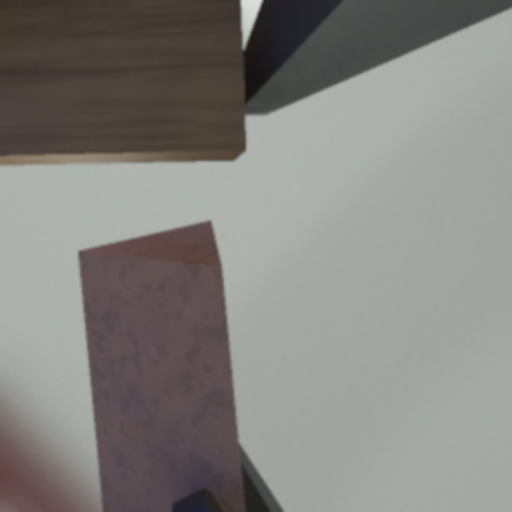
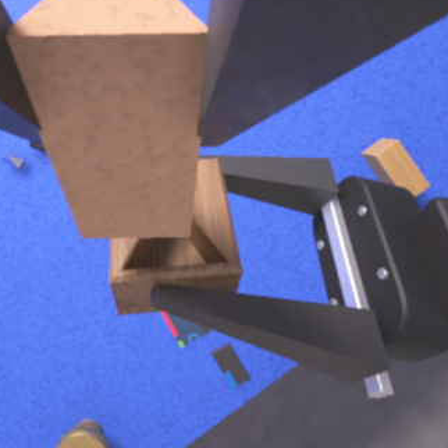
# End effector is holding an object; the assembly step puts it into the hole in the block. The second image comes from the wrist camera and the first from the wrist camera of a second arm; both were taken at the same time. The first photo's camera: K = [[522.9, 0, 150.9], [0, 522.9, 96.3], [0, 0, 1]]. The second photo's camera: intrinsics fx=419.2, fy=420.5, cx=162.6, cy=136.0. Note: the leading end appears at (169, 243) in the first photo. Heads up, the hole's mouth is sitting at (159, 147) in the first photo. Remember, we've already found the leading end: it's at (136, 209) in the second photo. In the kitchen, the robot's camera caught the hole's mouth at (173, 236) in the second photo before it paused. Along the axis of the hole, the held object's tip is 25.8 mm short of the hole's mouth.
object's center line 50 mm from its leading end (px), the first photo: (188, 441)
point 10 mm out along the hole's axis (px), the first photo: (160, 191)
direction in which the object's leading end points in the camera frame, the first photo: [-0.09, -1.00, 0.00]
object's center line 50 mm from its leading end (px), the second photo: (126, 131)
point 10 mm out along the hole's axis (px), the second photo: (173, 225)
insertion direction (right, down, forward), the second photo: [0.01, 0.64, 0.76]
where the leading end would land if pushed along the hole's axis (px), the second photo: (139, 239)
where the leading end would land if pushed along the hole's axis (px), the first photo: (165, 140)
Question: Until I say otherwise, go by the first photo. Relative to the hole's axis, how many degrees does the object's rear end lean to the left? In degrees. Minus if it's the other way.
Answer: -3
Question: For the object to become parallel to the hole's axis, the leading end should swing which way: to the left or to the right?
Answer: right
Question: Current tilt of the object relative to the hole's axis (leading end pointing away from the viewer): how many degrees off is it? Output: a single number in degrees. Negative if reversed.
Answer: 0
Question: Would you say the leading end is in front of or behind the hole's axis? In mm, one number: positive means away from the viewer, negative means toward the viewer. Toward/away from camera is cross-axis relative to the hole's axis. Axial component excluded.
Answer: +14.5
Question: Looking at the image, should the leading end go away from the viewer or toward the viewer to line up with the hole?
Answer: toward
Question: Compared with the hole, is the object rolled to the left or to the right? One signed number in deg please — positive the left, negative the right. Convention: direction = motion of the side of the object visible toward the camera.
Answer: -3
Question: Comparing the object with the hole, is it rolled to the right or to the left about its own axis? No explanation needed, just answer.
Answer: right
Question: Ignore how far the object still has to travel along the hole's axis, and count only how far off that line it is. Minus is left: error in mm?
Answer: 1.7 mm
